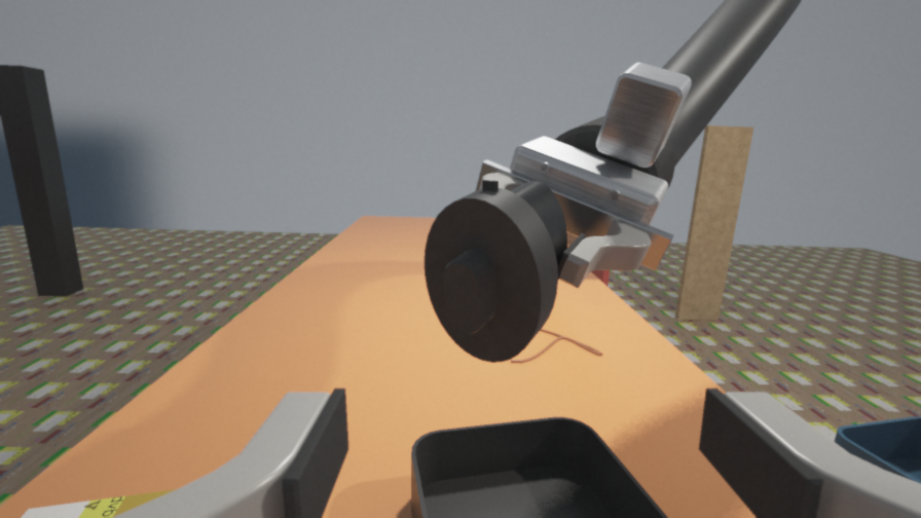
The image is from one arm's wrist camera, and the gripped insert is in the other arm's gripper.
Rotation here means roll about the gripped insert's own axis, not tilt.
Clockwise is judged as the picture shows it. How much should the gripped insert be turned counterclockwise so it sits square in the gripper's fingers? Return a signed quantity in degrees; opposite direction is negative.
-18
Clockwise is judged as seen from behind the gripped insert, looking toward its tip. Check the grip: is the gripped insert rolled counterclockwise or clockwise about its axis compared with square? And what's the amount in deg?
Clockwise, 18°
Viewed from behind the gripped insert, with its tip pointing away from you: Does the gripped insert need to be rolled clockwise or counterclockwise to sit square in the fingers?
Counterclockwise
